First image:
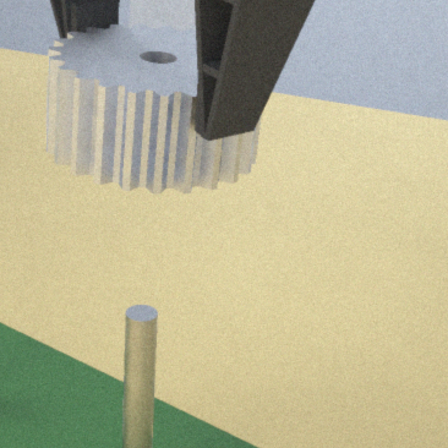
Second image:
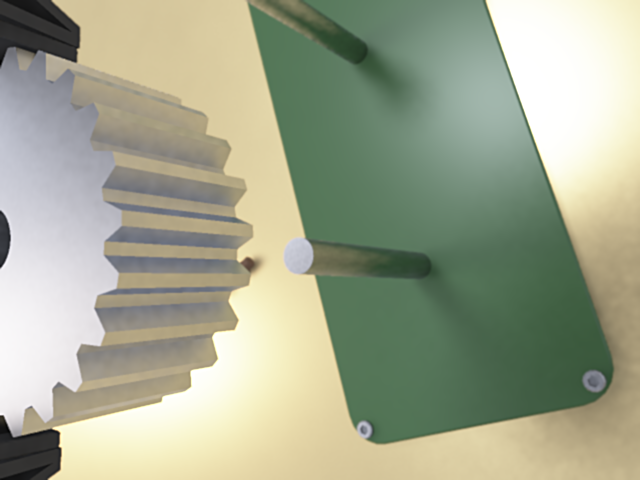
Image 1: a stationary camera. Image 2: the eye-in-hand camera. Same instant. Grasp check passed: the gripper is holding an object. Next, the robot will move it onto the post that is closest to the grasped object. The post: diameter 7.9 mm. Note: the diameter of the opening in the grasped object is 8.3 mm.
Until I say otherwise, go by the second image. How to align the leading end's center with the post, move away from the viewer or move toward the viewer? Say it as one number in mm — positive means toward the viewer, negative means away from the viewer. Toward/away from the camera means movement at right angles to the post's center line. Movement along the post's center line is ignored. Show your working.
The second image: leading end at [131, 247], post at [298, 255]
The first image: leading end at [151, 148], post at [141, 312]
Let g be the gap along the axis, d the offset away from the second image's camera, and s the offset downward in the second image
s ≈ 0.9 mm
In the second image it looks 25.7 mm out along the axis: 0.59 g + 0.8 d = 25.7
In the first image it looks 37.5 mm out along the axis: 0.85 g - 0.26 d - 0.45 s = 37.5
Solving: g = 44.4 mm, d = -0.6 mm
So: -0.6
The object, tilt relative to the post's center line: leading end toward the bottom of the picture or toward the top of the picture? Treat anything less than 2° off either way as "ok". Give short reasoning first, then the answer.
Leading end at [131, 247]
10 mm back along its center line: [74, 244]
If it were straight, that would be at [73, 243]
The difference has a component of 1.3 px toward the bottom of the picture
At about 7.11 px/mm, that's 1.3 / 7.11 = 0.2 mm
Its back end leans asin(0.2 / 10) = 1° that way, so its leading end points toward the top of the picture
So: ok
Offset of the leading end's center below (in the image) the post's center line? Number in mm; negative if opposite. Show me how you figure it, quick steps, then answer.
Leading end at [131, 247], post at [298, 255]
Gap along the axis ≈ 44.2 mm
Pushed straight on, it lands at [300, 260]
Its miss has a component of 4.1 px toward the bottom of the picture
Scale that way ≈ 4.67 px/mm
Offset = 4.1 / 4.67 = 0.9 mm
So: 0.9
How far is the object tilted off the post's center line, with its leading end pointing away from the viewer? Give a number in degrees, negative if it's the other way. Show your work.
If it were straight, the object would be seen about 51° from end-on
It's seen about 50° from end-on
Its back end leans 51 - 50 = 1° toward the viewer, so its leading end points away from the viewer
So: 1
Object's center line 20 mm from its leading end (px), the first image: [157, 64]
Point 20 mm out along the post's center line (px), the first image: [144, 241]
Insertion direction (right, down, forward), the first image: [-0.06, 0.88, 0.46]
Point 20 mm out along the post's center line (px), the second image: [234, 250]
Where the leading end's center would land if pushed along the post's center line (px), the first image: [145, 313]
